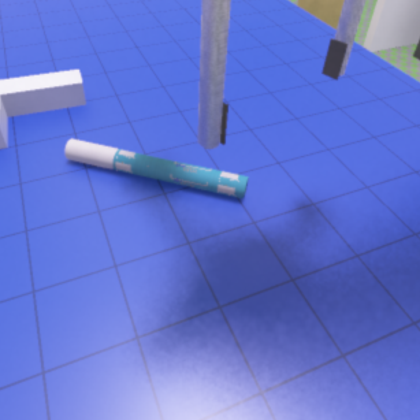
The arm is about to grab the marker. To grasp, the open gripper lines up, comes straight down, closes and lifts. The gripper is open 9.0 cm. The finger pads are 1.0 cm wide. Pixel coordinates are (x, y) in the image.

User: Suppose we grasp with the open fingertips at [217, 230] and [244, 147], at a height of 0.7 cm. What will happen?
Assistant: It's held firmly, and lifts cleanly.
